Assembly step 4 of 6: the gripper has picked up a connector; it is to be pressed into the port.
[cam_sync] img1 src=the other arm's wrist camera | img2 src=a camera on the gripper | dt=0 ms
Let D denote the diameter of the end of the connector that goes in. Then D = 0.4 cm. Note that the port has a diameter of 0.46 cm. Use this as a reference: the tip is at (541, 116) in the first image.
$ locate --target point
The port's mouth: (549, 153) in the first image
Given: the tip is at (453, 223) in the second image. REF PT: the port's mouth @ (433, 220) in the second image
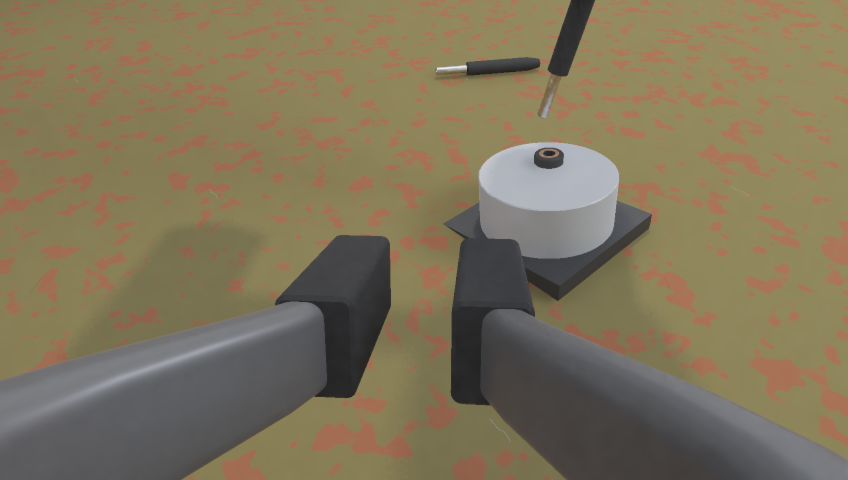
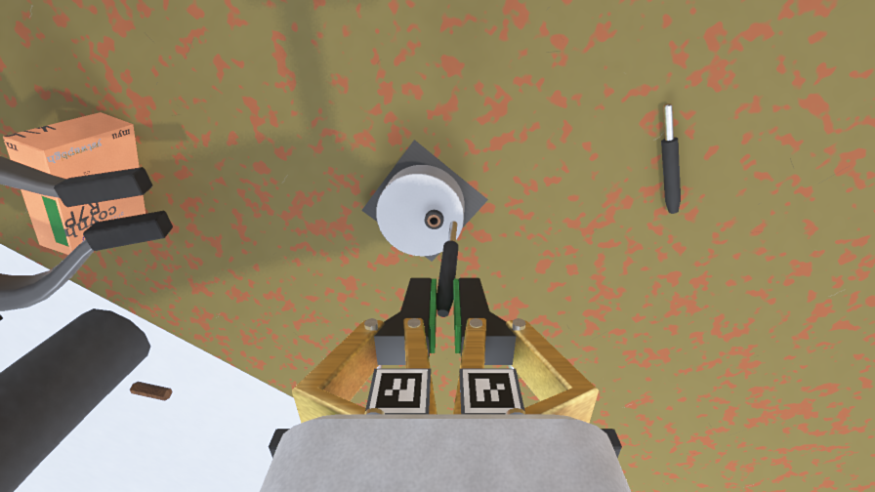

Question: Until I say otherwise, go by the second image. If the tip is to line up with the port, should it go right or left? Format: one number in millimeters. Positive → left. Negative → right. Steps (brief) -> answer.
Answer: Tip at (453, 223), port at (433, 220)
Gap along the axis ≈ 9.5 mm
Pushed straight in, it lands at (454, 216)
Its miss has a component of 19.7 px right
Scale that way ≈ 1.81 px/mm
Offset = 19.7 / 1.81 = 10.9 mm
Final answer: 10.9

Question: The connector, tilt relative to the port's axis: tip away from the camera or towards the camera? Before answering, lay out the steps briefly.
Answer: Tip at (453, 223)
50 mm back along its center line: (445, 295)
If it were straight, that would be at (448, 269)
The difference has a component of 29.2 px away from the camera
At about 2.03 px/mm, that's 29.2 / 2.03 = 14.4 mm
Its rear end leans asin(14.4 / 50) = 17° that way, so its tip points towards the camera
Final answer: towards

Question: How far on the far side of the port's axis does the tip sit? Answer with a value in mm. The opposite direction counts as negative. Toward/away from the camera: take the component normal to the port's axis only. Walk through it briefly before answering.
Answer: The second image: tip at (453, 223), port at (433, 220)
The first image: tip at (541, 116), port at (549, 153)
Let g be the gap along the axis, d the offset away from the second image's camera, and s the offset to the right in the second image
s ≈ 10.9 mm
In the second image it looks -1.3 mm out along the axis: 0.39 g + 0.92 d - 0.06 s = -1.3
In the first image it looks 13.7 mm out along the axis: 0.89 g - 0.07 d + 0.46 s = 13.7
Solving: g = 9.4 mm, d = -4.7 mm
Final answer: -4.7
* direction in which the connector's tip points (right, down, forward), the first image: [-0.19, 0.76, 0.63]
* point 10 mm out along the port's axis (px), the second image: (432, 228)
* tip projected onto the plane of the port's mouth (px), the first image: (541, 139)
